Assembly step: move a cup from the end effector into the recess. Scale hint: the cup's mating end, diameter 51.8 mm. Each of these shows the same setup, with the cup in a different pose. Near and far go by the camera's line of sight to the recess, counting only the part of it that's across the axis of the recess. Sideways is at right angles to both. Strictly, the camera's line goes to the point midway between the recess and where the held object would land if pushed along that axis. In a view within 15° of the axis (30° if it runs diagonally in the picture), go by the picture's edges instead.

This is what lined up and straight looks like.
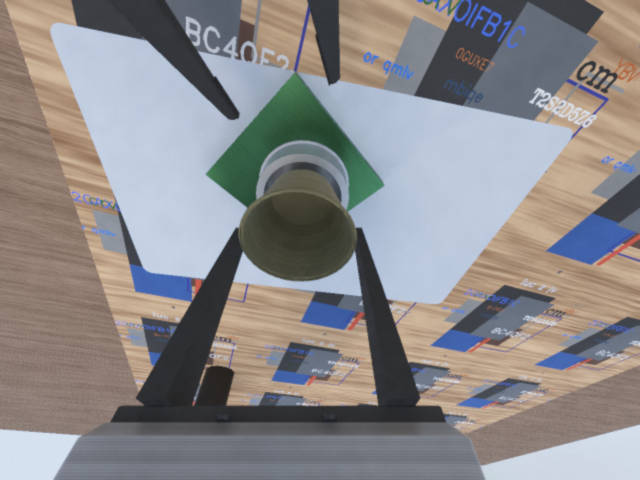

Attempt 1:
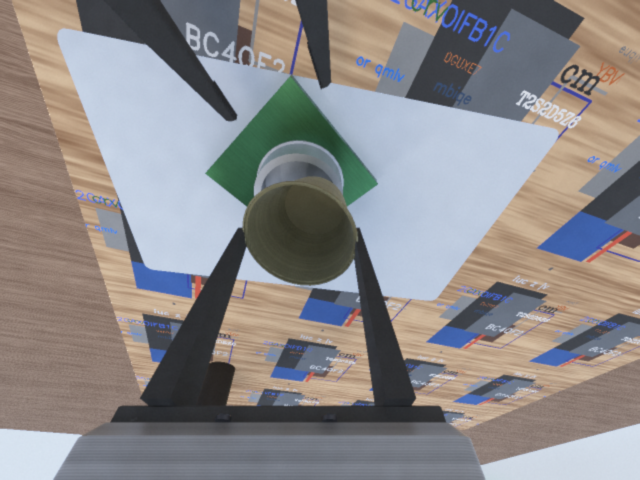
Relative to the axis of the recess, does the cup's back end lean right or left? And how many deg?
10.8 deg left
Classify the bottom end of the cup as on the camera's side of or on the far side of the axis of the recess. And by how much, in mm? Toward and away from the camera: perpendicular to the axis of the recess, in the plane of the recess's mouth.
2.7 mm to the far side
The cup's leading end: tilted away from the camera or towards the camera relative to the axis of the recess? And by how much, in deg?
8.3 deg away
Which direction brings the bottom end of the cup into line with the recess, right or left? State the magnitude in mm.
13.7 mm left
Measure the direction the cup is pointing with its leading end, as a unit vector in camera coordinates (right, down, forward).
[0.17, -0.49, 0.85]

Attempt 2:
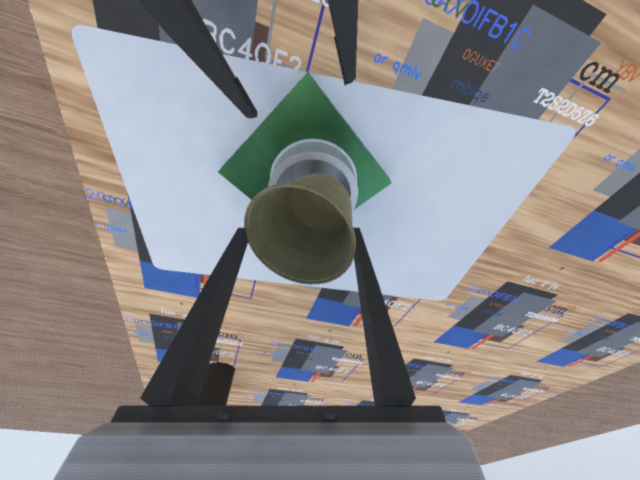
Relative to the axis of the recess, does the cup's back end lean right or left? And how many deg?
16.0 deg left
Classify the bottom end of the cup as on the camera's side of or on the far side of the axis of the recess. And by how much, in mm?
2.7 mm to the far side
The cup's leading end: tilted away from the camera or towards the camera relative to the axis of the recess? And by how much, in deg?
4.7 deg away
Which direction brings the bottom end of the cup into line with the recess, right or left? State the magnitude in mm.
6.0 mm left
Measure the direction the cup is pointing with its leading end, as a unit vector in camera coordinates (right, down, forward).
[0.27, -0.54, 0.80]

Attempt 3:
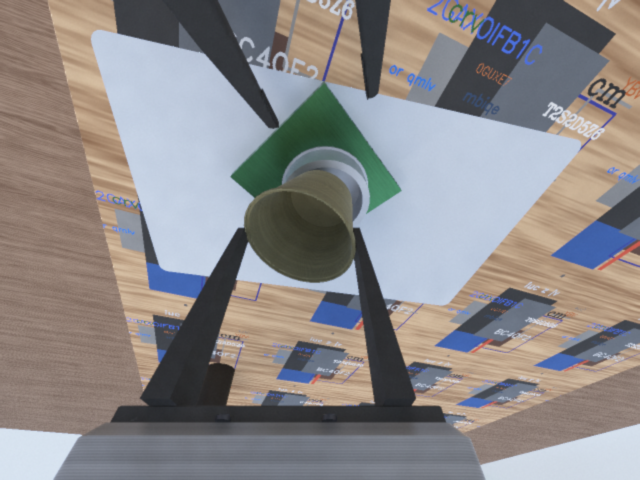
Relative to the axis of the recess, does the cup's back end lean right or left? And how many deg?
16.1 deg left
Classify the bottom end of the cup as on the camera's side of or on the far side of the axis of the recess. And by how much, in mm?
6.6 mm to the camera's side
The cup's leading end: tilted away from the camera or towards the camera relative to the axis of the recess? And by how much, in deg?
0.4 deg away
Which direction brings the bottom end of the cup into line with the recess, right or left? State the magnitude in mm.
3.9 mm right
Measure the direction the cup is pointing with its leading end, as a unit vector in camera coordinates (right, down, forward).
[0.28, -0.61, 0.74]

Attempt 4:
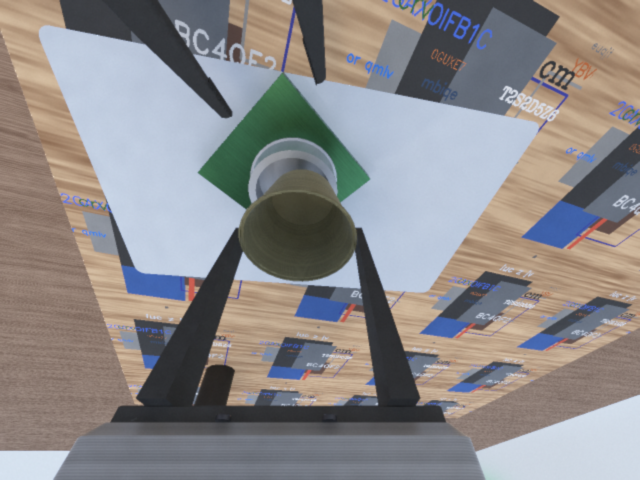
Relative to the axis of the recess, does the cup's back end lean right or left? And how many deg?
3.2 deg left
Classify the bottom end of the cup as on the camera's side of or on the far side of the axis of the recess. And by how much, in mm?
1.9 mm to the camera's side
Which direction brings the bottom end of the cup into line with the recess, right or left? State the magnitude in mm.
7.7 mm left
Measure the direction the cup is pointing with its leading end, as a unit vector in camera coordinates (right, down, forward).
[0.00, -0.63, 0.77]

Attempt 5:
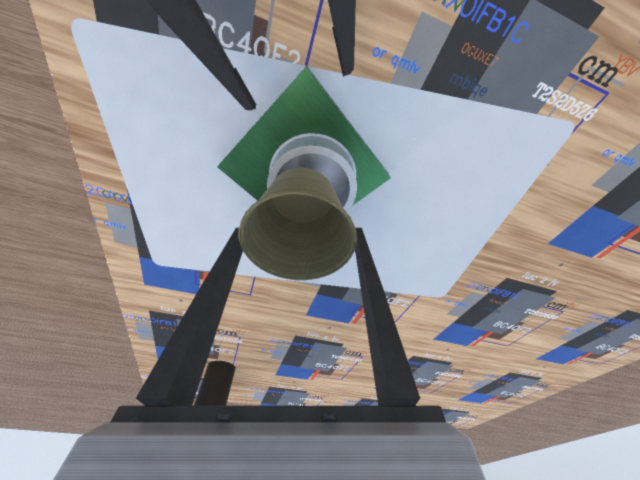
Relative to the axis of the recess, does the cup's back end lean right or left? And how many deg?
0.3 deg right
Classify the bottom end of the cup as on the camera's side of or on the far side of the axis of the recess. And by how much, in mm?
1.4 mm to the far side
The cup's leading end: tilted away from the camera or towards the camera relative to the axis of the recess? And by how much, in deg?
2.6 deg towards
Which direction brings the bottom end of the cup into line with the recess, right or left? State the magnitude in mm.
7.4 mm right
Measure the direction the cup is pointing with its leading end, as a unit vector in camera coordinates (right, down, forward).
[0.00, -0.67, 0.74]

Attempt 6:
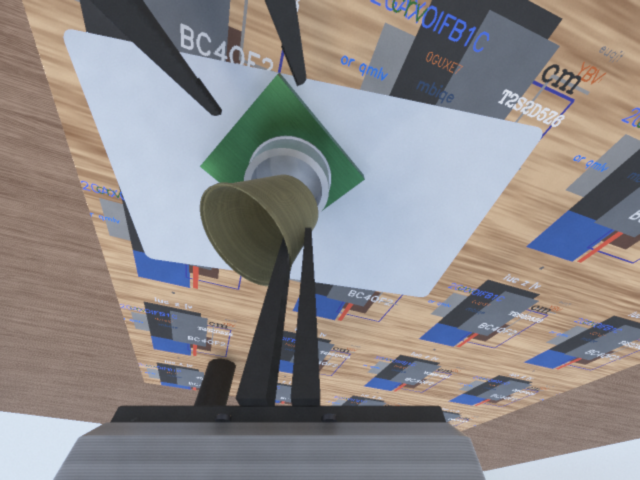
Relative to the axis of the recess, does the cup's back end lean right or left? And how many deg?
27.1 deg left
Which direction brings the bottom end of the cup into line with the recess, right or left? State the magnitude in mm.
6.6 mm left
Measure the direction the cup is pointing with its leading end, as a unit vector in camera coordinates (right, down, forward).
[0.49, -0.50, 0.72]

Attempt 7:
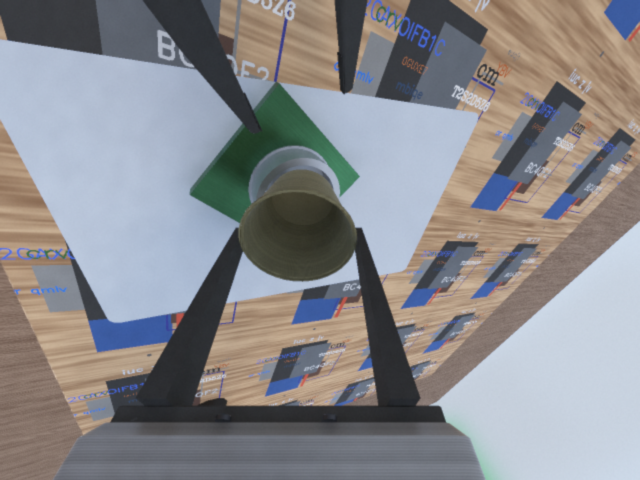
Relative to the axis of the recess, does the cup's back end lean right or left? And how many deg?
19.2 deg left
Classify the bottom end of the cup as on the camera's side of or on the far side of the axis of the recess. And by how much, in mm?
6.3 mm to the camera's side
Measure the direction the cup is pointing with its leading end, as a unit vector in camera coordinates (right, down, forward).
[0.00, -0.63, 0.77]
